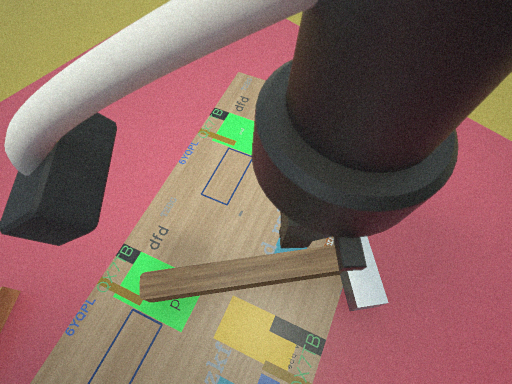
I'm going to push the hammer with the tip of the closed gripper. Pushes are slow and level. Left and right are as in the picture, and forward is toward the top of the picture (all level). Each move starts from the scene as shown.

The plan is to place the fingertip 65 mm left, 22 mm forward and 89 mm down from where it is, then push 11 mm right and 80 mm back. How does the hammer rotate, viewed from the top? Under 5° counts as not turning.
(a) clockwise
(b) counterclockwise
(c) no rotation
b

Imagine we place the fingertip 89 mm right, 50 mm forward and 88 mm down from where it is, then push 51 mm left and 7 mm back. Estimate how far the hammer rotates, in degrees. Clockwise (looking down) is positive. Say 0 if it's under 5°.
-38

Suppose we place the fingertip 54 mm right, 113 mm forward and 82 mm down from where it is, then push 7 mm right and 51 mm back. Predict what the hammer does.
It slides along with almost no turn.

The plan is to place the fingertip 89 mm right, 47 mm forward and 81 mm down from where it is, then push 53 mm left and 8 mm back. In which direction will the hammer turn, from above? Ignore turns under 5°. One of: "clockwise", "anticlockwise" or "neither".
anticlockwise

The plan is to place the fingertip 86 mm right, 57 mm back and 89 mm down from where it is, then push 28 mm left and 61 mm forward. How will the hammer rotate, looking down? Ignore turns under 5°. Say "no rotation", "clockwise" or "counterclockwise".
no rotation

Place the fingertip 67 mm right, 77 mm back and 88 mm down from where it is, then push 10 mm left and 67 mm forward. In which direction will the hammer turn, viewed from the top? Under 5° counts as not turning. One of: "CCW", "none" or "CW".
none

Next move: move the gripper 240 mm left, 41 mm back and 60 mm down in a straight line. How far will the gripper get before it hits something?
All the way

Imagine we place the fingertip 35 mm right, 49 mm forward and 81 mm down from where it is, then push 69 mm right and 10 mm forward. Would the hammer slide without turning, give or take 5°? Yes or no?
No

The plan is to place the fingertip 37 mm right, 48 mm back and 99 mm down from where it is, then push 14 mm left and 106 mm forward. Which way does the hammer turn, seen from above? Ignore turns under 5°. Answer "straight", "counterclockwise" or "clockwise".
clockwise

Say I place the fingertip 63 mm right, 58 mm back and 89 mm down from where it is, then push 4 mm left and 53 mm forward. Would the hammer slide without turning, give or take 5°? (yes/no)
yes
